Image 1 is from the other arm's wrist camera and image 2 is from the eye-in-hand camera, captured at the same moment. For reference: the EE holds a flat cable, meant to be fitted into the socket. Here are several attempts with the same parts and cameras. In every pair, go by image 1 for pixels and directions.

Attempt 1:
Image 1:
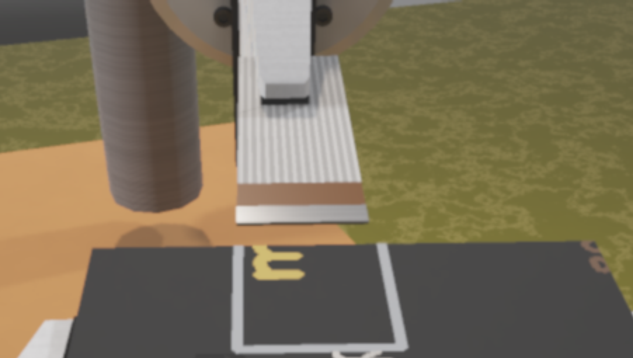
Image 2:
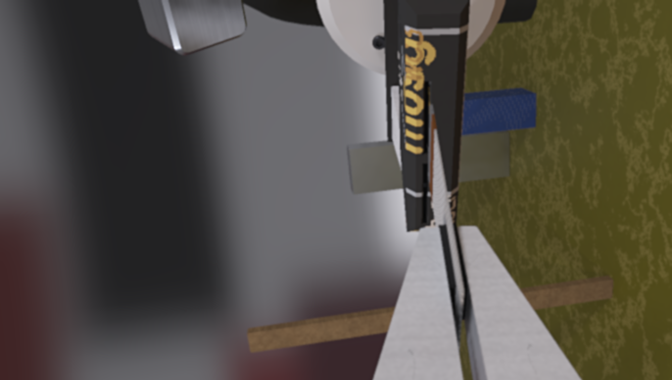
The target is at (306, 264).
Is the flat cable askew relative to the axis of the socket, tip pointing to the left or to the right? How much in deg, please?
0°
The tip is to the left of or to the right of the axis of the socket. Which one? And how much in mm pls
0.0 mm
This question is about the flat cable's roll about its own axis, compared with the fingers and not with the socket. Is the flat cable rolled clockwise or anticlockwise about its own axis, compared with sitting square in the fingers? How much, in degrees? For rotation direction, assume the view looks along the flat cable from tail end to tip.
0°
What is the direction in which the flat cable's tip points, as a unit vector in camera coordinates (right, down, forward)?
[0.02, 0.66, -0.75]

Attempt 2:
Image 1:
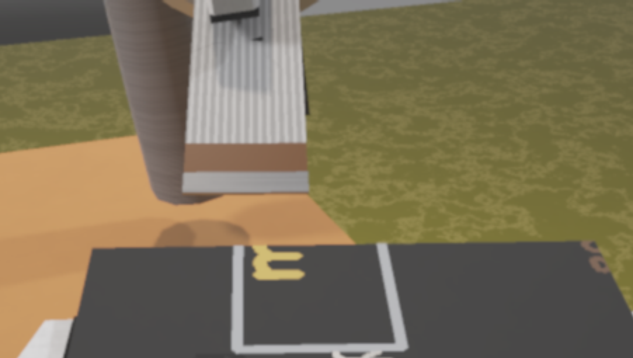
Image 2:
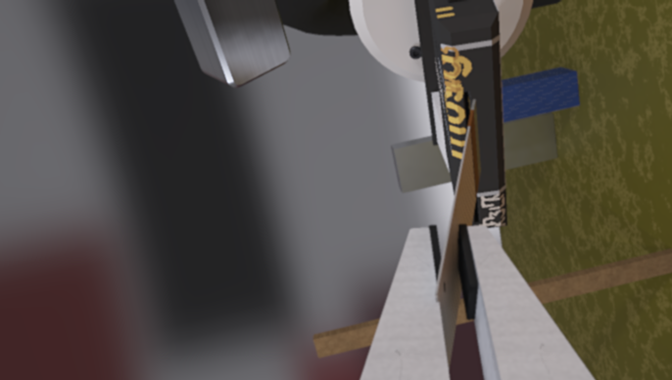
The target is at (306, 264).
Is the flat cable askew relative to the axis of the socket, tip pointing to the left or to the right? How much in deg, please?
Left, 1°
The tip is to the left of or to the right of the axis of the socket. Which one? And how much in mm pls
Left, 7.6 mm
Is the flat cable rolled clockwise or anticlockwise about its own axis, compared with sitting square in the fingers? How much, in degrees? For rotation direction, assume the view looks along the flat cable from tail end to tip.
Anticlockwise, 8°
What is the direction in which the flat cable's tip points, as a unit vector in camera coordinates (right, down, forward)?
[0.01, 0.82, -0.58]

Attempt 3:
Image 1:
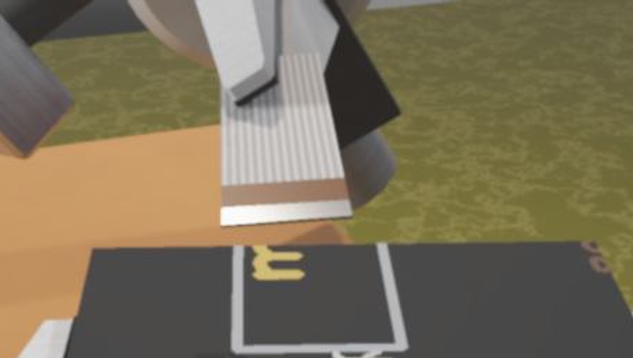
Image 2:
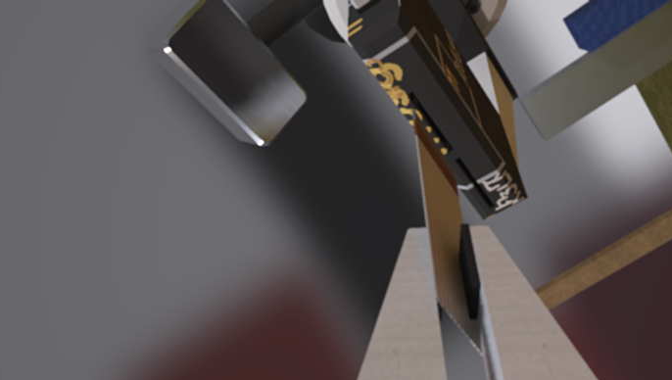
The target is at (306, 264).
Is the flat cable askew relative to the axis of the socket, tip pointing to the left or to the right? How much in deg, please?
Right, 1°
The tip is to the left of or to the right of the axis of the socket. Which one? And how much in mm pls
Left, 2.1 mm
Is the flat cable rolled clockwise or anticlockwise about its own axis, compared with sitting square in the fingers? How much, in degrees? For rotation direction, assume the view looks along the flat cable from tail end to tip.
Anticlockwise, 30°
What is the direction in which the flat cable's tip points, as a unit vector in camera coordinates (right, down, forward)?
[0.04, 0.66, -0.75]

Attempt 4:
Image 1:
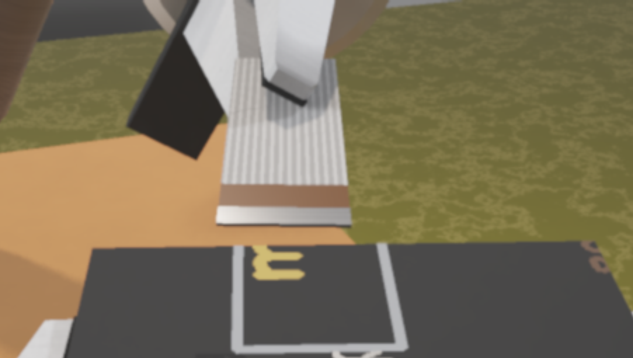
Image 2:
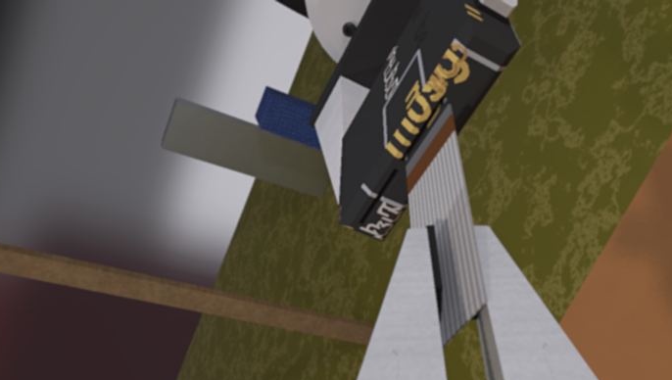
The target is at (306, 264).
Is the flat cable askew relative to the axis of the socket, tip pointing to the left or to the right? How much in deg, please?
Left, 2°
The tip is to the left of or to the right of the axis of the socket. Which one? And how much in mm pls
Left, 2.5 mm
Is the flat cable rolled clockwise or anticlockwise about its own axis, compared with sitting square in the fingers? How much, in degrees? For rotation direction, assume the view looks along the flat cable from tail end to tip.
Clockwise, 30°
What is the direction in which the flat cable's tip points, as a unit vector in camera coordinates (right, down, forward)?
[-0.02, 0.65, -0.76]

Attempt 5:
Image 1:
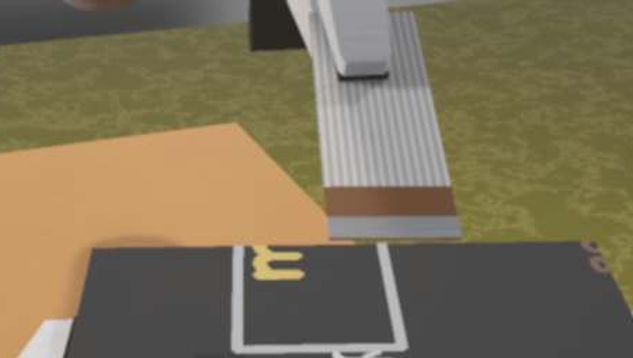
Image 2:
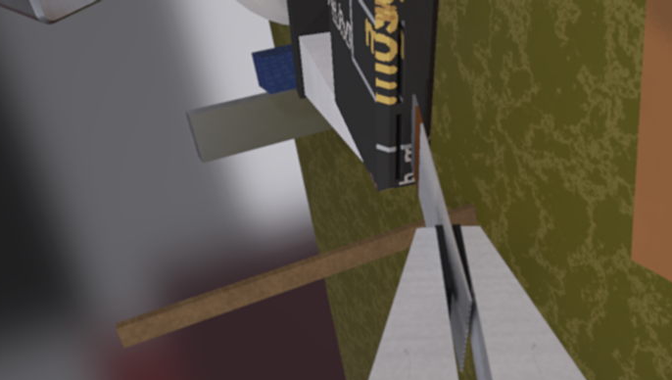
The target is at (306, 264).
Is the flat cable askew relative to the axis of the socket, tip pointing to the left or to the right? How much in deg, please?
Left, 2°
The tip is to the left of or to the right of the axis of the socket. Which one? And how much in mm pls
Right, 11.8 mm
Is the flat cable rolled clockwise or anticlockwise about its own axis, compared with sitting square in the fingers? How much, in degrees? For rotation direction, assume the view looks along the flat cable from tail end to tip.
Clockwise, 1°
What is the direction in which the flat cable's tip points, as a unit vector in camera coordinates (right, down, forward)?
[0.02, 0.79, -0.61]

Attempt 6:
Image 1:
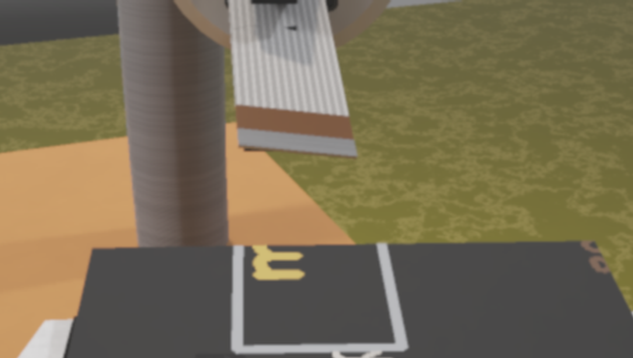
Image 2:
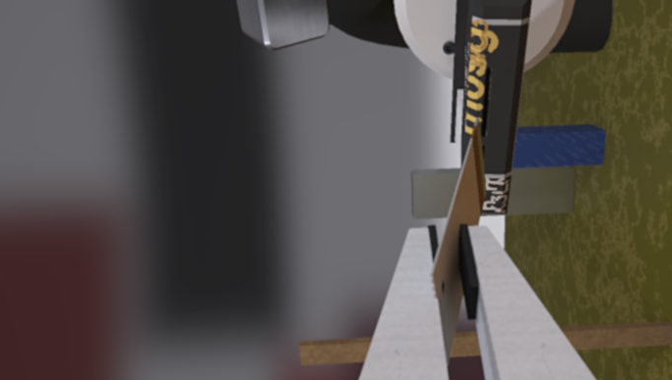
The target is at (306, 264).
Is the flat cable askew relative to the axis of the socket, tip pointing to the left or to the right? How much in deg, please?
Right, 2°
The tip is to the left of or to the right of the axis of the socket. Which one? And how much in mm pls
Right, 0.3 mm
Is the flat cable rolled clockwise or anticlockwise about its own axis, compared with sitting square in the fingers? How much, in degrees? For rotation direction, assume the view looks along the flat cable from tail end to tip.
Anticlockwise, 9°
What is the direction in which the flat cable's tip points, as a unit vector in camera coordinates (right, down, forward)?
[0.06, 0.76, -0.65]
